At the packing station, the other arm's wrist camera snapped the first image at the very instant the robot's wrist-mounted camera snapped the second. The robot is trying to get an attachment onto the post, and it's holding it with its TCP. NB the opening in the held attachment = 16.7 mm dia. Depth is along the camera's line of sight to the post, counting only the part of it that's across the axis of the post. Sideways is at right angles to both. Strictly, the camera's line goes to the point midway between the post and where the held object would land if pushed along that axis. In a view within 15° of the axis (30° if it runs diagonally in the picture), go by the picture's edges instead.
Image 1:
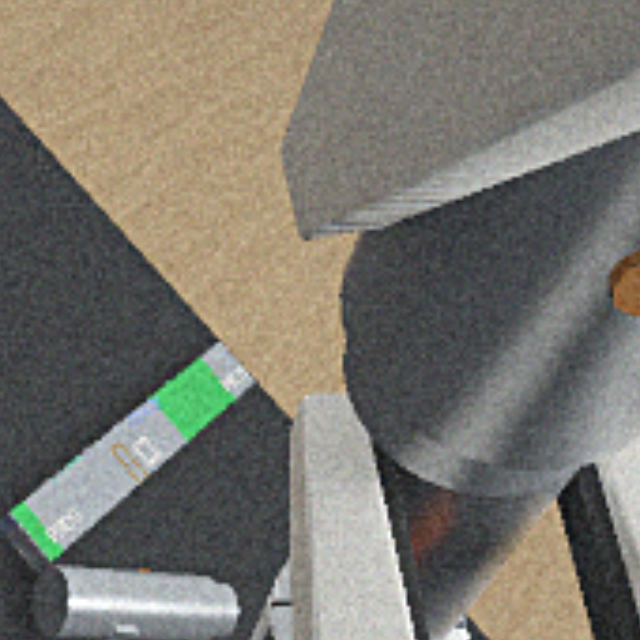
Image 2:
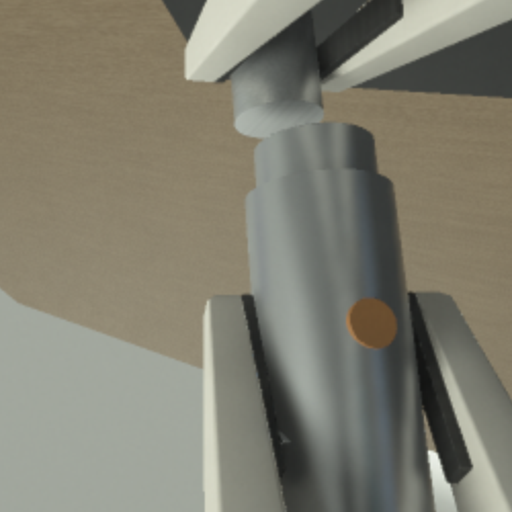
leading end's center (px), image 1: (470, 380)
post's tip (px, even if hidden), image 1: (509, 394)
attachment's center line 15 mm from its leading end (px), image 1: (527, 284)
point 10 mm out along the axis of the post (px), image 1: (545, 337)
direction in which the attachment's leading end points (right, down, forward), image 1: [-0.01, 0.53, 0.85]
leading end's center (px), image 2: (312, 146)
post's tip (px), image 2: (278, 120)
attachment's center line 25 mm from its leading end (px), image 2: (325, 276)
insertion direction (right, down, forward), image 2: [-0.01, -0.96, 0.29]
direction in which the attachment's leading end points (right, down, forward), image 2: [0.00, -0.96, 0.29]
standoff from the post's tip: 6 mm
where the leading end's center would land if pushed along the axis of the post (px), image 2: (309, 117)
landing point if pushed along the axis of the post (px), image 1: (452, 412)
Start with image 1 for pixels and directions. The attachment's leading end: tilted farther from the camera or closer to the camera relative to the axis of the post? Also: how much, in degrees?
1° closer
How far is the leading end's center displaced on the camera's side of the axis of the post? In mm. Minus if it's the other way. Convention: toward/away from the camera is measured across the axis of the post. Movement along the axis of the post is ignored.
5
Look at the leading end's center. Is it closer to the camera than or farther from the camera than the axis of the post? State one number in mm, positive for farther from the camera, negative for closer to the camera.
-5
